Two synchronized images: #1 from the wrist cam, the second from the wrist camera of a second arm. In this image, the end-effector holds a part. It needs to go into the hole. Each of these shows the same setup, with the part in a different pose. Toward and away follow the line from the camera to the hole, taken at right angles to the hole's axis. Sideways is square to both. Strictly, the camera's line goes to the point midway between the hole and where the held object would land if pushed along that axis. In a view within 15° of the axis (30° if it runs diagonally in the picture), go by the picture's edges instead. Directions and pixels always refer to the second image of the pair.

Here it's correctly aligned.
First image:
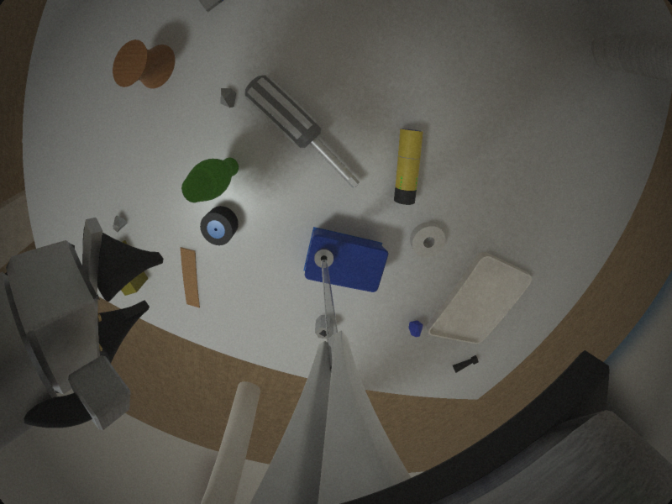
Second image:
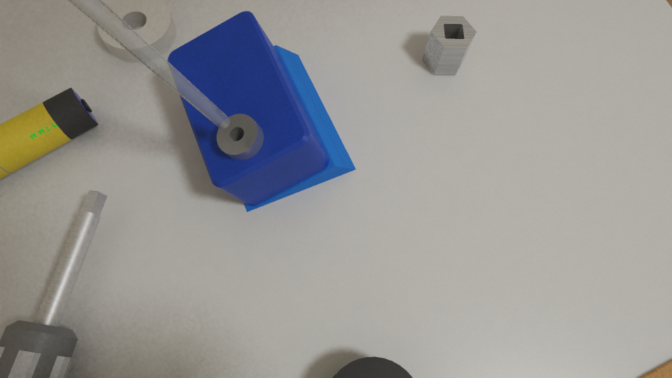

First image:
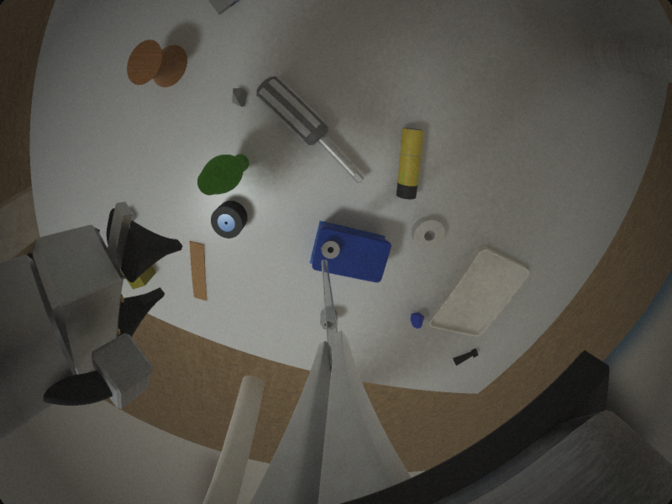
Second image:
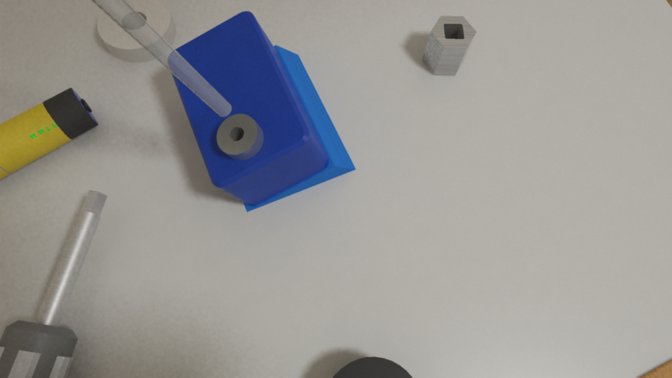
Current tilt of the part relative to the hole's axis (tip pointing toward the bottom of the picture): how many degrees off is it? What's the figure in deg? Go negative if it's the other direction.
0
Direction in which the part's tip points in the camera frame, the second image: [0.23, 0.27, 0.93]
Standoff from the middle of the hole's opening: 26 mm

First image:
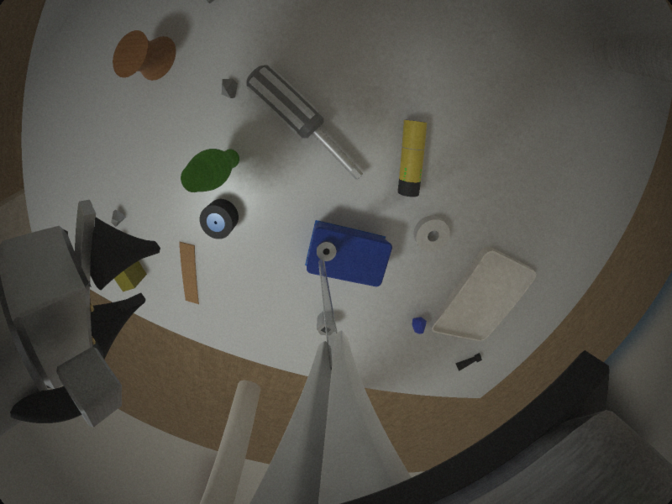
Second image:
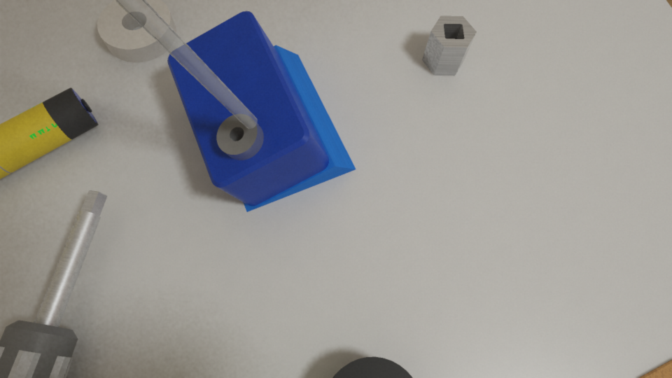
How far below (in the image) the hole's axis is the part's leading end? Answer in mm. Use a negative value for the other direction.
-7
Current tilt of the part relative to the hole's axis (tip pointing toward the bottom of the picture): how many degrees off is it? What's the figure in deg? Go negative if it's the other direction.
0
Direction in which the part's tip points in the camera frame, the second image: [0.24, 0.29, 0.93]
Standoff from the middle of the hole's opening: 7 mm
